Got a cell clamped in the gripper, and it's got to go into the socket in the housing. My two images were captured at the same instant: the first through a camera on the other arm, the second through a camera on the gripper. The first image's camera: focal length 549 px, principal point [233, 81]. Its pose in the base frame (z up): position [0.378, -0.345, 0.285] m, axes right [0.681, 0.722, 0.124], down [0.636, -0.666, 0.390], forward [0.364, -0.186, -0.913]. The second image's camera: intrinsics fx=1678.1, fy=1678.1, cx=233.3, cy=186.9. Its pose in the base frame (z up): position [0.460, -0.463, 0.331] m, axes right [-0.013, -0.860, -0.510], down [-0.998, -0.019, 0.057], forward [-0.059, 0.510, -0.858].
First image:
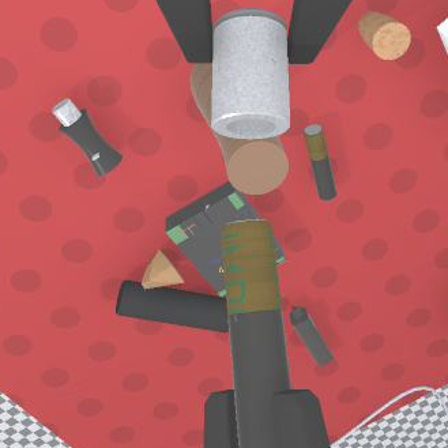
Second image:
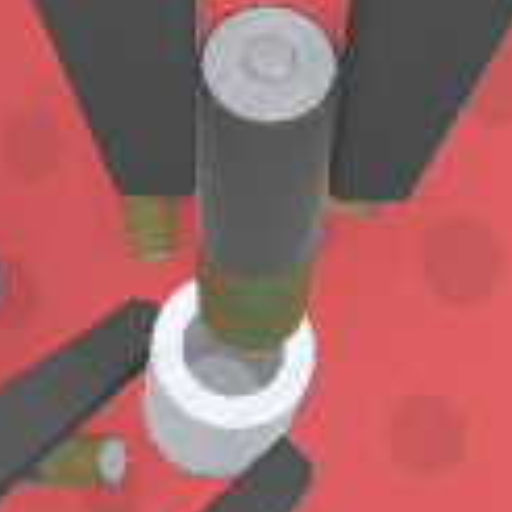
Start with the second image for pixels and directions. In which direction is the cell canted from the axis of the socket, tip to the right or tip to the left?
Right

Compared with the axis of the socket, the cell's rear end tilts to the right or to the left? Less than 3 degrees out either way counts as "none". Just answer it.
Left

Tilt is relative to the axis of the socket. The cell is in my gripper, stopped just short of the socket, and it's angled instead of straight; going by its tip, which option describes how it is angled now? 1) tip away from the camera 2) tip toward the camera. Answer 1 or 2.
2

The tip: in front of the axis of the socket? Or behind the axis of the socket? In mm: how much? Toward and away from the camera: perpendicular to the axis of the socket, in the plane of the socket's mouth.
In front, 1.8 mm
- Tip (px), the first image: [245, 224]
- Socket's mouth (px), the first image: [250, 127]
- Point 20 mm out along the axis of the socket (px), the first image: [251, 218]
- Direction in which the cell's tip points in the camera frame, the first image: [-0.09, -0.91, 0.40]
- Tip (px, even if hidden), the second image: [252, 300]
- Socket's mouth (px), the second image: [233, 346]
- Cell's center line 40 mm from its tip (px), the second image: [266, 90]
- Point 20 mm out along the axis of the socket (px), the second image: [251, 286]
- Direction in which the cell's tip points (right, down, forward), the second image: [-0.02, 0.44, 0.90]
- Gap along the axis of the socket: 21.3 mm
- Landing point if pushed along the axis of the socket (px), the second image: [232, 363]
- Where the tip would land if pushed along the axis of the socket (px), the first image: [245, 125]

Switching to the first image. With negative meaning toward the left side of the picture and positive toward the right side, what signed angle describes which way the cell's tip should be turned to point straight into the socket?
+6°

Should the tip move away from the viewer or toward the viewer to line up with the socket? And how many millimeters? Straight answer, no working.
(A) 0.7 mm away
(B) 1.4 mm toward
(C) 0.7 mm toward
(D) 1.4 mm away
D

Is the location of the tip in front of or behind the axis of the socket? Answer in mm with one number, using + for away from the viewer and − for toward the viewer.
-1.4

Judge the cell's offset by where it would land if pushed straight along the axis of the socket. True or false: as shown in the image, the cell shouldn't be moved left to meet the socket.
True
